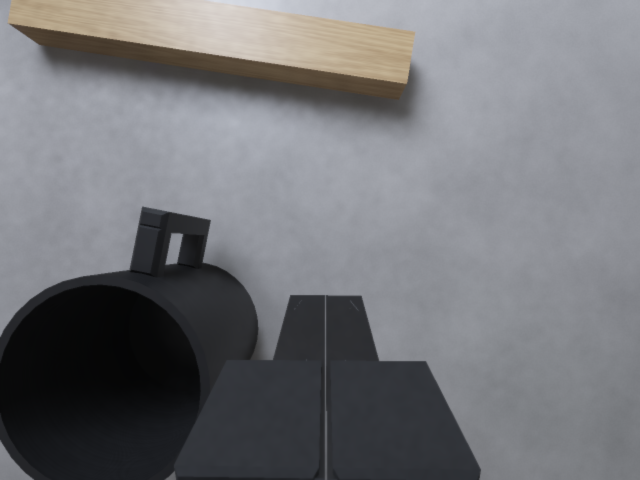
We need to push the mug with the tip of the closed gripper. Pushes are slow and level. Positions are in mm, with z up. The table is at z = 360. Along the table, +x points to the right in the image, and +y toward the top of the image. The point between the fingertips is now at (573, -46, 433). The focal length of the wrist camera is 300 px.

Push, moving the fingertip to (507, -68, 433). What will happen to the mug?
It slides, and turns clockwise by about 15° (seen from above).

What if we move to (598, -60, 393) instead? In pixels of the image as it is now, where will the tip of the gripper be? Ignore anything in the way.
(375, 324)

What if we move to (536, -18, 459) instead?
(206, 247)
